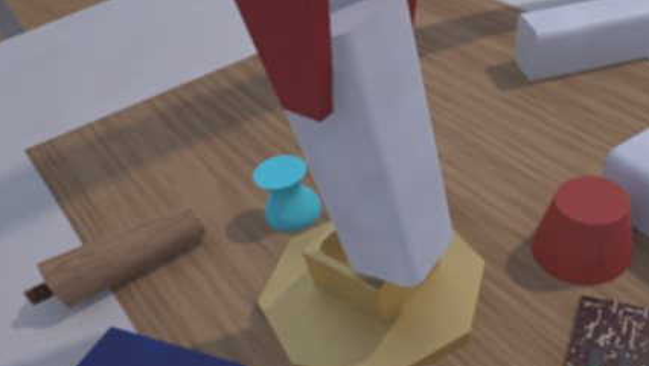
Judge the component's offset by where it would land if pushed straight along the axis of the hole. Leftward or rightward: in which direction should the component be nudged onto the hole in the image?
Leftward

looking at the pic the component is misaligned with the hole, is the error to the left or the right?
to the right

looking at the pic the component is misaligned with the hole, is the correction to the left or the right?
to the left

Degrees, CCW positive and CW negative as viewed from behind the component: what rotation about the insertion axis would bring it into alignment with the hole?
-4.9°

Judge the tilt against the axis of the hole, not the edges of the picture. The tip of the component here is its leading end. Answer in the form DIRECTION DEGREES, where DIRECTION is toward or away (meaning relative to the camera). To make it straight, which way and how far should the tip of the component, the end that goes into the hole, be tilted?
away 3.5

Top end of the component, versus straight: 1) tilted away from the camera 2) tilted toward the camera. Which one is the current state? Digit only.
1

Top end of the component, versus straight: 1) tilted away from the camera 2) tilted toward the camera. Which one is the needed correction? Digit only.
2

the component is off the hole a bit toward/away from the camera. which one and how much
toward, 20 mm

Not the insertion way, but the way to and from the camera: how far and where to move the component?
20 mm farther from the camera

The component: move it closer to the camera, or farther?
Farther

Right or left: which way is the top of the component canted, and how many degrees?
Left, 6.0 degrees

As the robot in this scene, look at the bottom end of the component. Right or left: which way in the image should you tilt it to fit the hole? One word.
left

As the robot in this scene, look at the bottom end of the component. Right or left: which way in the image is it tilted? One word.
right
